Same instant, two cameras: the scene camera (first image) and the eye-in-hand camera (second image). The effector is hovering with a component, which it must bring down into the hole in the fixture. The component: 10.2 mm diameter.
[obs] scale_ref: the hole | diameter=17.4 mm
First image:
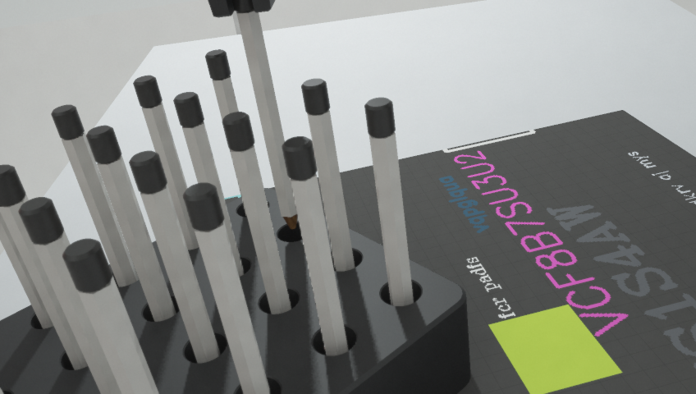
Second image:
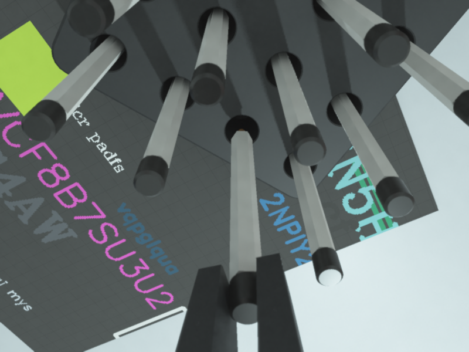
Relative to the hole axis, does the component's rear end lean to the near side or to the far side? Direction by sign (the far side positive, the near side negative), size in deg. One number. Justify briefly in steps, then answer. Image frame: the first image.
Leading end at (294, 232)
50 mm back along its center line: (275, 143)
If it were straight, that would be at (275, 143)
The difference has a component of 0.0 px to the near side
At about 0.91 px/mm, that's 0.0 / 0.91 = 0.0 mm
Its rear end leans asin(0.0 / 50) = 0° that way
Answer: 0

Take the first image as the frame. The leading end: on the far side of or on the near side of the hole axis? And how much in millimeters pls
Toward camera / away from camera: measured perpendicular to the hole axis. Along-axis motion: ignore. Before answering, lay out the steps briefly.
The first image: leading end at (294, 232), hole at (294, 231)
The second image: leading end at (241, 129), hole at (241, 131)
Let g be the gap along the axis, d the offset away from the first image's camera, and s the offset to the right in the first image
s ≈ -0.4 mm
In the first image it looks -0.5 mm out along the axis: 0.84 g + 0.54 d = -0.5
In the second image it looks -1.0 mm out along the axis: 0.41 g + 0.83 d + 0.38 s = -1.0
Solving: g = 0.1 mm, d = -1.1 mm
Answer: 1.1 mm to the near side
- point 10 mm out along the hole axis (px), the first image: (291, 214)
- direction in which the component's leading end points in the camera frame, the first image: [0.13, 0.85, 0.51]
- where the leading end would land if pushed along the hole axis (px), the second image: (241, 129)
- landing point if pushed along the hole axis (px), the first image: (294, 232)
